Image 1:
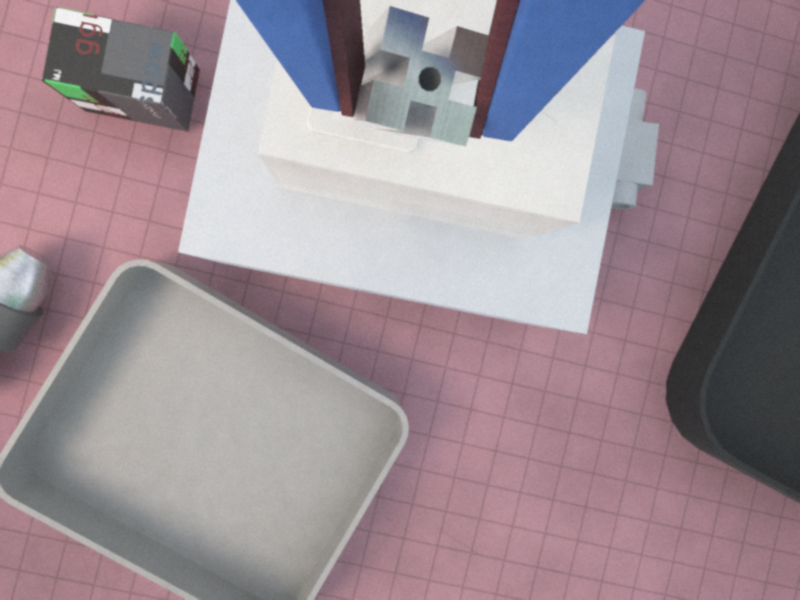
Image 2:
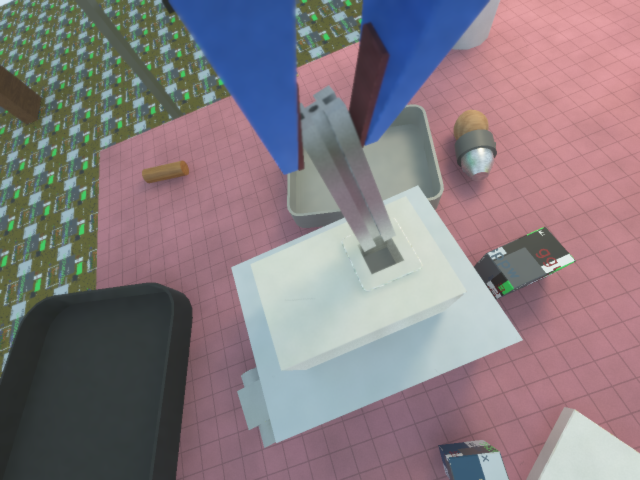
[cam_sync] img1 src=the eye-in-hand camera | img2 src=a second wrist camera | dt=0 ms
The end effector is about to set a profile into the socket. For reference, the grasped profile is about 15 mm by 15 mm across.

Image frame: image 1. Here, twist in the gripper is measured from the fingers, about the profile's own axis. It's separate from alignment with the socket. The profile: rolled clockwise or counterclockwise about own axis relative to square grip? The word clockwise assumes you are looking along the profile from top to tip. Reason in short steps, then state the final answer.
Across its tip, its midline runs from (362,127) to (376,63)
Square in the fingers, that would run from (364,127) to (374,62)
So it's rolled about 4° clockwise
=> clockwise

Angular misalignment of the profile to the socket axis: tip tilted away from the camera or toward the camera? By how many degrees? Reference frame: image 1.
away, 16°

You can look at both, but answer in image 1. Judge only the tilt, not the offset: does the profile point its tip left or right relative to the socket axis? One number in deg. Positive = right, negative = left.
-7

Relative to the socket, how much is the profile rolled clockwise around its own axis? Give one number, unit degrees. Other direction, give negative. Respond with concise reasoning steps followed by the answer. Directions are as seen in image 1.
Across its tip, its midline runs from (362,127) to (376,63)
Matched to the socket, that would run from (362,127) to (376,63)
So it's rolled about 0°
=> 0

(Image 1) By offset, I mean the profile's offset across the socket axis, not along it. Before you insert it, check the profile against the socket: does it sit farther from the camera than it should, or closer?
Closer

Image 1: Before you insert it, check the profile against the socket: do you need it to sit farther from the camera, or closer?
Farther

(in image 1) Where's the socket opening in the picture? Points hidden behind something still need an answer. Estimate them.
(371,86)

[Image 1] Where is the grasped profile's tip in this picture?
(369,95)

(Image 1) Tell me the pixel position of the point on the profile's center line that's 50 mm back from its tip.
(410,84)

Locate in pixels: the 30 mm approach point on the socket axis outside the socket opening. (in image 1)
(377,34)

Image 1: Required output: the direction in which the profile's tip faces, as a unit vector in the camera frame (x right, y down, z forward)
[-0.17, -0.28, 0.94]

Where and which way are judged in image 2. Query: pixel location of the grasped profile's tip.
(373,231)

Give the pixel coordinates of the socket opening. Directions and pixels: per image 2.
(380,252)

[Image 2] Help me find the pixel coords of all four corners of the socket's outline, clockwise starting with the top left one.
(357,245), (388,231), (404,260), (371,274)

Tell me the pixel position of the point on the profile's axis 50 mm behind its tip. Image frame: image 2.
(330,144)

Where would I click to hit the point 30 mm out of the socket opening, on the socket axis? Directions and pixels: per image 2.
(380,224)

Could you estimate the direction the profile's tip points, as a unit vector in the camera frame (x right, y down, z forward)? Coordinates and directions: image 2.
[0.42, 0.53, 0.74]

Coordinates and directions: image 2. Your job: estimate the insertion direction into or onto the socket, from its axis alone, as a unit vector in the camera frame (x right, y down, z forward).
[0.20, 0.39, 0.90]

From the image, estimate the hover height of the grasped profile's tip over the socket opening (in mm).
11.2 mm

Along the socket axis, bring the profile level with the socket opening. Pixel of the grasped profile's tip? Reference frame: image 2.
(373,241)

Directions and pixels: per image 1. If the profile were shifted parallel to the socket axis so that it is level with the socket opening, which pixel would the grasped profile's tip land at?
(367,110)

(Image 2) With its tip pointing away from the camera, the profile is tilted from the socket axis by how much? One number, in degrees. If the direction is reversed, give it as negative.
-11

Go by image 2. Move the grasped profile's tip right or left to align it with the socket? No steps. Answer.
right

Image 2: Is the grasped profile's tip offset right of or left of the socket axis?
left
